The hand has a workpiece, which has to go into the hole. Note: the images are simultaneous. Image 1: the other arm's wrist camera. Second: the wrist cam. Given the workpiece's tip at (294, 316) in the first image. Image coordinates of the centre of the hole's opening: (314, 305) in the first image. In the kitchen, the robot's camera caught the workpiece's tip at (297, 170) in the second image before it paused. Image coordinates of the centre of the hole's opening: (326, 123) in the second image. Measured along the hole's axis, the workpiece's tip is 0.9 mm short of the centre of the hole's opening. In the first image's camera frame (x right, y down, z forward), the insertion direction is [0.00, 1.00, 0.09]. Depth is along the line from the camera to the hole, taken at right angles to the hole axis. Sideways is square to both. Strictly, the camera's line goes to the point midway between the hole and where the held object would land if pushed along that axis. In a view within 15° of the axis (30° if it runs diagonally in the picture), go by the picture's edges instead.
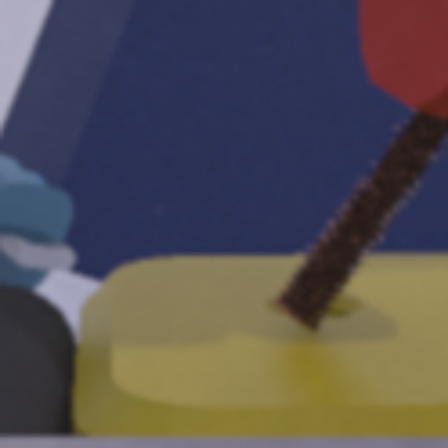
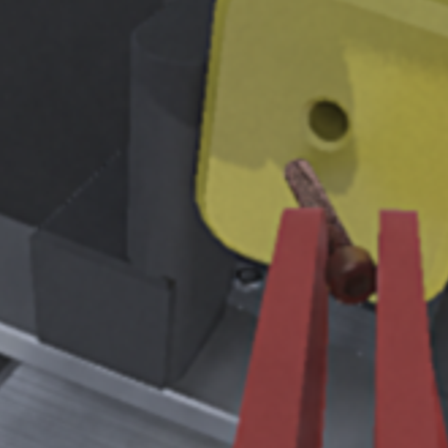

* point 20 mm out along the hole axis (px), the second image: (246, 214)
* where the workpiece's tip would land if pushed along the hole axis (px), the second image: (300, 167)

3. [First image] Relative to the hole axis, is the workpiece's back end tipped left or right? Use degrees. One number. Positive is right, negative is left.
35

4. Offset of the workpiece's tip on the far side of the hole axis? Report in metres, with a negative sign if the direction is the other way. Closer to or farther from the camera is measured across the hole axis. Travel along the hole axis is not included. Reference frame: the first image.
-0.0056

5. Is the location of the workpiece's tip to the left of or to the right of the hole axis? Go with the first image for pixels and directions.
left

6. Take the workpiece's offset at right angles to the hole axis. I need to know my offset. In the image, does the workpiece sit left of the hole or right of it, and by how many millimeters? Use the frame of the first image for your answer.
Left of it, 1.1 mm
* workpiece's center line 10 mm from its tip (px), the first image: (402, 163)

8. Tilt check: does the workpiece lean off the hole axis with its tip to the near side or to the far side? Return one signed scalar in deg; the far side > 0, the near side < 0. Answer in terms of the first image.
-6

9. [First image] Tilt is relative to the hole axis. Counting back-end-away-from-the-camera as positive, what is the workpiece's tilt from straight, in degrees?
6 degrees
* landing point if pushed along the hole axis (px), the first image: (294, 332)

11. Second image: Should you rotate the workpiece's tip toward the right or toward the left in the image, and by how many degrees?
Toward the right, 31°

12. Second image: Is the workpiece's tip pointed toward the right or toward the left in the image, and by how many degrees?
Toward the left, 31°

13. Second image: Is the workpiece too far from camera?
Yes

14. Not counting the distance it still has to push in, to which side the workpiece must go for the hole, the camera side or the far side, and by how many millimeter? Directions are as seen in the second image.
To the camera side, 5.7 mm.
